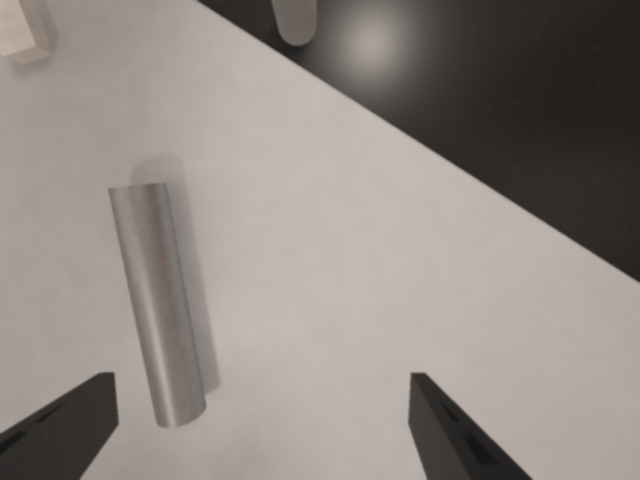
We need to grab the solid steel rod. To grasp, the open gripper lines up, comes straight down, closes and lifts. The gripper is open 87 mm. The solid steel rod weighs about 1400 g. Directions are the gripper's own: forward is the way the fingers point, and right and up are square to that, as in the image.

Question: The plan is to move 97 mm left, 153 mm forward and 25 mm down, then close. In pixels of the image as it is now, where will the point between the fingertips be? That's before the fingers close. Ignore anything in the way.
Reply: (154, 304)

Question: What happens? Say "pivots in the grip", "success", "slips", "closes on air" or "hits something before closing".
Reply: slips

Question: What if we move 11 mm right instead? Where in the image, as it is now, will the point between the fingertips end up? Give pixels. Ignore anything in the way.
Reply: (299, 397)
